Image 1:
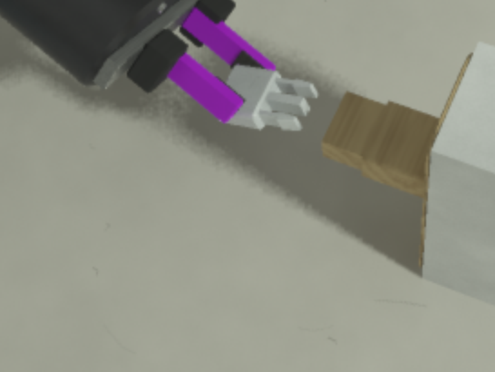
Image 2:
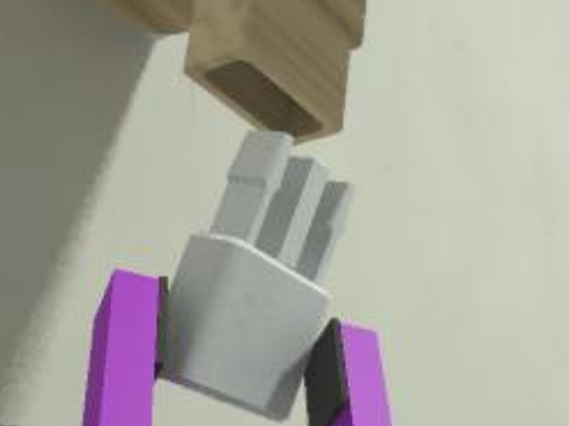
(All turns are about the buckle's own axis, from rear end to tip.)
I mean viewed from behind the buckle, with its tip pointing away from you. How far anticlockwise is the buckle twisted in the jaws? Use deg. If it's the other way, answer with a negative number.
-30
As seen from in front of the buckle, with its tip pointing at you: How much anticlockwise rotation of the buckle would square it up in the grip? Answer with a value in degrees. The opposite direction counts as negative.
-30
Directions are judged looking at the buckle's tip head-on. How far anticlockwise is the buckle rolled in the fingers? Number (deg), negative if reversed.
+30
